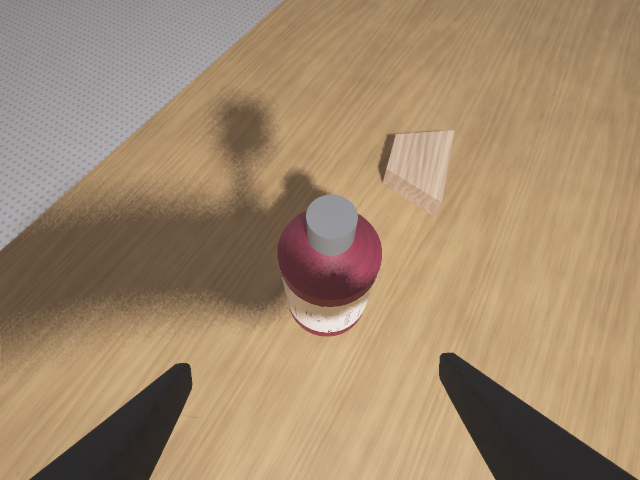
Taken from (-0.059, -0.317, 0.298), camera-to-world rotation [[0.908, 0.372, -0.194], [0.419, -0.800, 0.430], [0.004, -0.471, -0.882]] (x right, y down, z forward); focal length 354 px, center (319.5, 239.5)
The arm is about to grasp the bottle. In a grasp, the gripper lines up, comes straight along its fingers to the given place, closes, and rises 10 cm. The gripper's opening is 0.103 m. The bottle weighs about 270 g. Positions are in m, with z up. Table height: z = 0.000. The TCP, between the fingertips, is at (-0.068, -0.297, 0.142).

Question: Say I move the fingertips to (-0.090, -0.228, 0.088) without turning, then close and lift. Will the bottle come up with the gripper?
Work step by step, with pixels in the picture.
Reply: Open fingertips: (251, 268) and (410, 262)
Their height above the table: 0.088 m
Way in: clear.
The fingers overlap it by 0.023 m from their tips.
Width at the pads: 0.065 m
Once gripped, the pads press on it about 10° from head-on.
Weight: about 270 g
Center of mass: (328, 273)
The pads can hold that.
Answer: Yes

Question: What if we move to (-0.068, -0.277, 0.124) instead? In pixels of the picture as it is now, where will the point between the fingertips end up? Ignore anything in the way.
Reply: (334, 335)

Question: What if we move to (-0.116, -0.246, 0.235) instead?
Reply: (234, 62)
